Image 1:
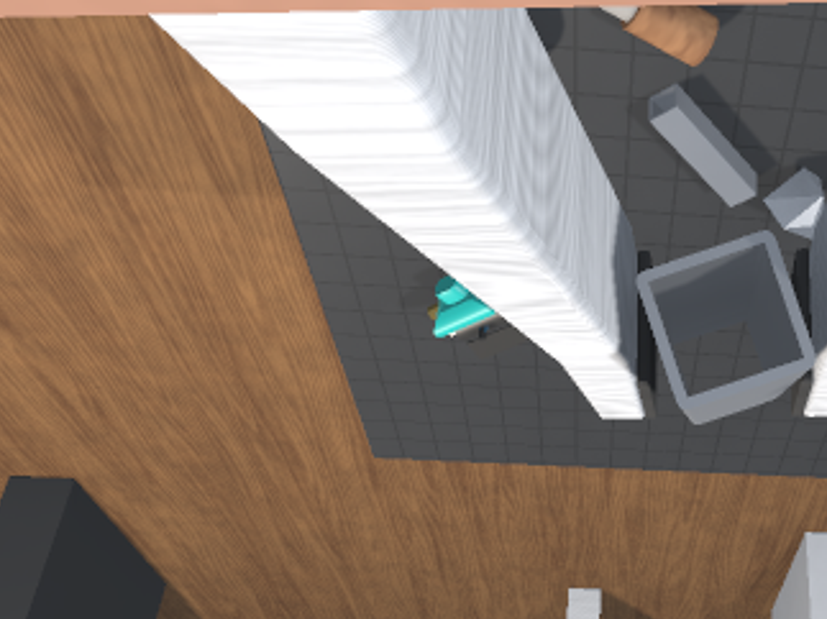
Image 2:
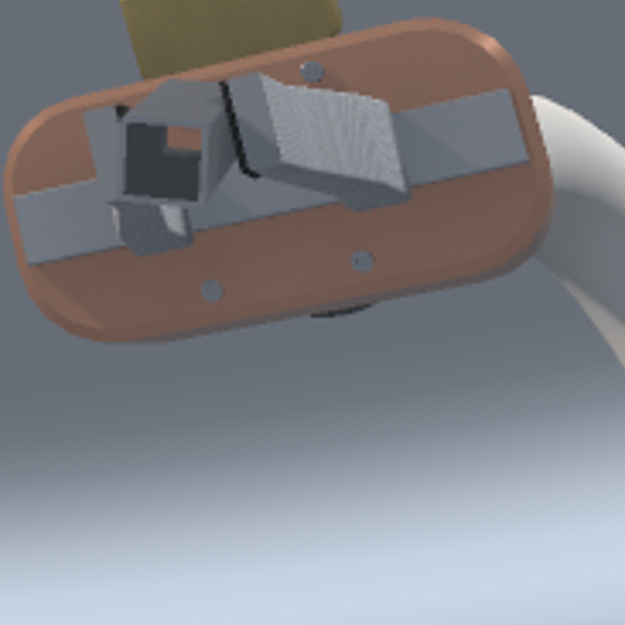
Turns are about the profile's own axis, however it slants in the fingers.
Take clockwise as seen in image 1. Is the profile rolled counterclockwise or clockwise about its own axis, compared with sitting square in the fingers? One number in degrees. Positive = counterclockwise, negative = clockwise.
18

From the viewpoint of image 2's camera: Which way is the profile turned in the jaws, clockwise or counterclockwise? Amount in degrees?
18 deg clockwise

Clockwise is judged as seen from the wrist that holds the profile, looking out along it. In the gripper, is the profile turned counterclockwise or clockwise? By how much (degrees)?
18 deg counterclockwise

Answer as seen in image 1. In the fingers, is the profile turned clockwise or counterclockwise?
counterclockwise
